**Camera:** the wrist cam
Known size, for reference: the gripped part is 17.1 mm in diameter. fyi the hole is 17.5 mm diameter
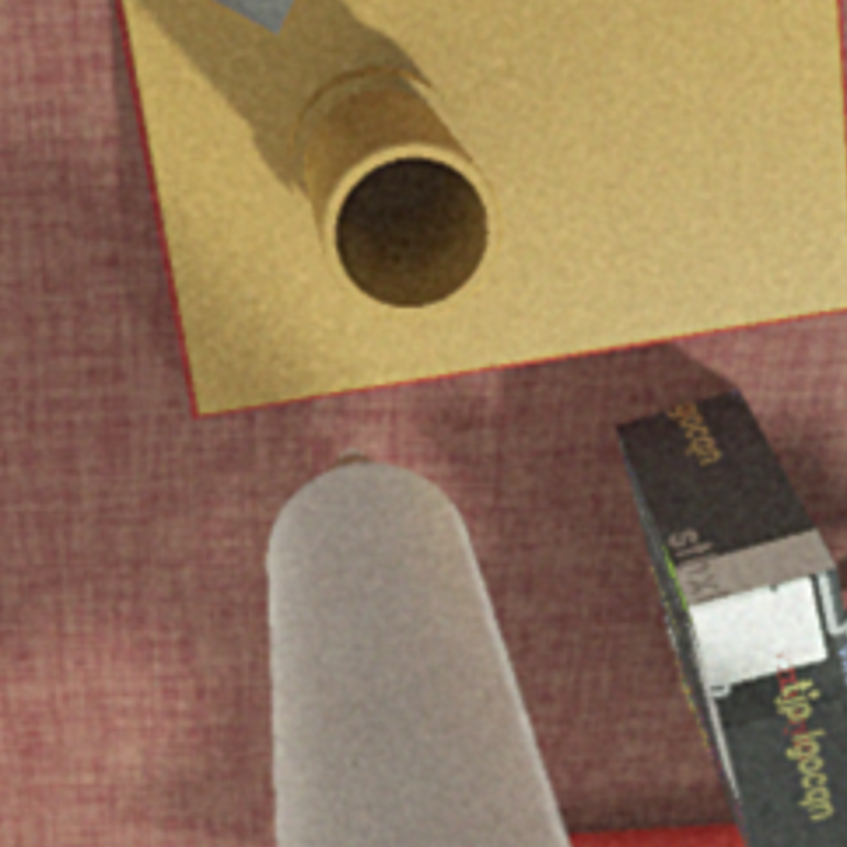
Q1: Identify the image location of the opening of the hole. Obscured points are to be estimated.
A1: (411, 233)

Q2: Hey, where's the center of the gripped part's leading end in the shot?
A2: (350, 455)

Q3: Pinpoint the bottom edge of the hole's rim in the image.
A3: (408, 308)

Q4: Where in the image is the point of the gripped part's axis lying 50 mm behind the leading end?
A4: (387, 669)

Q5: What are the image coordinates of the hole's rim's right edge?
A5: (488, 233)

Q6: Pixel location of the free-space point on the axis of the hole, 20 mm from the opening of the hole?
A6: (430, 272)

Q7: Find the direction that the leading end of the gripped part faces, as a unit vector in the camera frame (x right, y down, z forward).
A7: [0.04, -0.32, 0.95]

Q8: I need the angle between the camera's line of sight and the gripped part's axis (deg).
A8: 19 degrees

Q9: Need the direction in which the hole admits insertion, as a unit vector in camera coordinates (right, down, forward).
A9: [0.03, -0.32, 0.95]

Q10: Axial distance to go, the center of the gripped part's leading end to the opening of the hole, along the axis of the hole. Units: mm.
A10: Hard to tell when looking along the axis: roughly 28 to 49 mm. A look from the side would settle it.

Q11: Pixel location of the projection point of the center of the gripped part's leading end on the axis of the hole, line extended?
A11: (443, 300)

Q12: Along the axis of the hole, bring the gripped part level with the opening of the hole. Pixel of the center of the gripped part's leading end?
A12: (332, 368)

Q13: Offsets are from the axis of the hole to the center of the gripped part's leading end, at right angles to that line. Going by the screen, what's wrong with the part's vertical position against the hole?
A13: It's low

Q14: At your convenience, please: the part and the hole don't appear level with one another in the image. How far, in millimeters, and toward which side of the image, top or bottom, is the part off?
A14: Toward the bottom, 16.0 mm

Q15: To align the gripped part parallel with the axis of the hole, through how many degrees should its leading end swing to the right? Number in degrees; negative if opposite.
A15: -1
